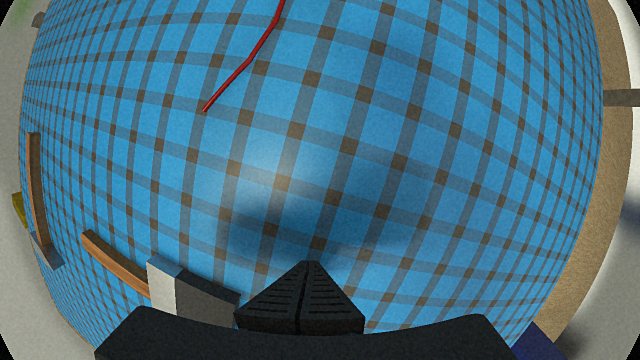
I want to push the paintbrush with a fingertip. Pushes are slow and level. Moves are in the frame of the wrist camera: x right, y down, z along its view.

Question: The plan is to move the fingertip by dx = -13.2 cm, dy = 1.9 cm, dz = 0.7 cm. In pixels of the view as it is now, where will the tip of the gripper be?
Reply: (143, 269)

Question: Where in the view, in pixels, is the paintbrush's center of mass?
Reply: (161, 294)

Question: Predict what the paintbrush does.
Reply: It slides, and turns counterclockwise by about 15° (seen from above).
